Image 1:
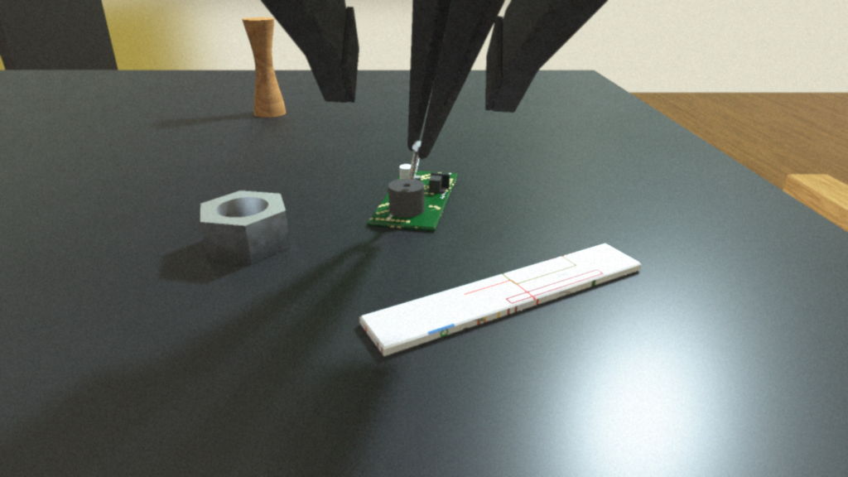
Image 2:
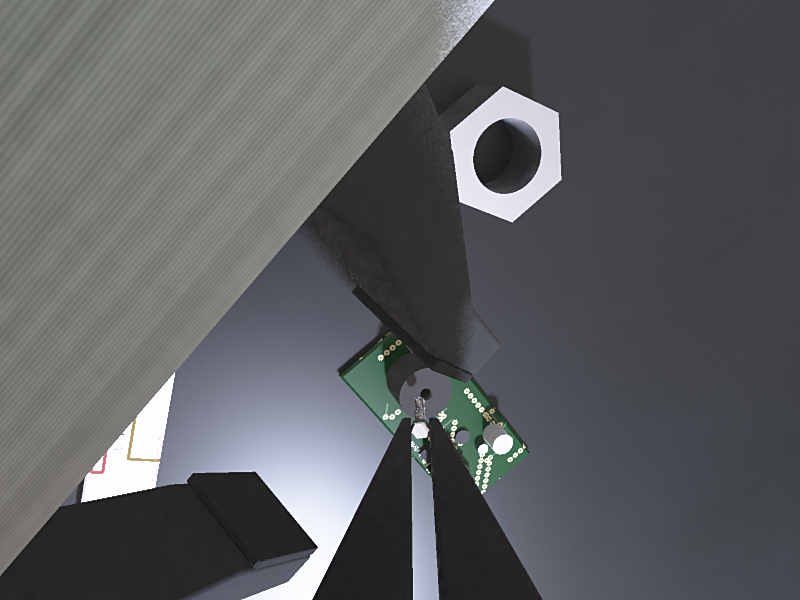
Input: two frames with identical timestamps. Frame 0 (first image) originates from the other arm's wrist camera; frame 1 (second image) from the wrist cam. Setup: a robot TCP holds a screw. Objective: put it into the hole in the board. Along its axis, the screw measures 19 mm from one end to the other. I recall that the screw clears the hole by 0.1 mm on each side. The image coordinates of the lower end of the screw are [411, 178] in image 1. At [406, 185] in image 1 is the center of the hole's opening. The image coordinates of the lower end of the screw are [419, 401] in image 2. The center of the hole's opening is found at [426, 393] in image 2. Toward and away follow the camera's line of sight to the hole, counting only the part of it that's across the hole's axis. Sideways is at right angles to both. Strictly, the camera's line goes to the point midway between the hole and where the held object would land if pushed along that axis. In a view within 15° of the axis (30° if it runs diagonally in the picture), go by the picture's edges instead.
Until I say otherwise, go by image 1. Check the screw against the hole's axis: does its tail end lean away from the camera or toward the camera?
toward
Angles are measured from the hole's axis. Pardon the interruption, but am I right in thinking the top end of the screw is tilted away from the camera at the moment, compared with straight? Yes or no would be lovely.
No
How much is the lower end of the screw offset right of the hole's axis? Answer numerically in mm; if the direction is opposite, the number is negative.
+2
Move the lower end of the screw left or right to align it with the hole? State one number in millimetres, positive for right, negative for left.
-2
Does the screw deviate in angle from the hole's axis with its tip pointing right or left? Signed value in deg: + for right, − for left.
-11
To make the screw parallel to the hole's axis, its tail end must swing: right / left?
left
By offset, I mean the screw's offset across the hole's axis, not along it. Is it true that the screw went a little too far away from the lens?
No
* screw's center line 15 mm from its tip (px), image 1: [417, 150]
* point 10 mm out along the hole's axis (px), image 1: [406, 164]
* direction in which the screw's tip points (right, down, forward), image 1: [-0.20, 0.73, 0.65]
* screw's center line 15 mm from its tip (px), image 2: [420, 424]
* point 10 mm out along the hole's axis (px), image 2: [438, 408]
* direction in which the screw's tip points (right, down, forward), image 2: [0.01, -0.29, 0.96]
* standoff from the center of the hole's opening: 4 mm
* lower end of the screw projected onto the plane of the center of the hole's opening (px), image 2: [414, 395]
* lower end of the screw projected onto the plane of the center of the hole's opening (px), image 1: [411, 187]
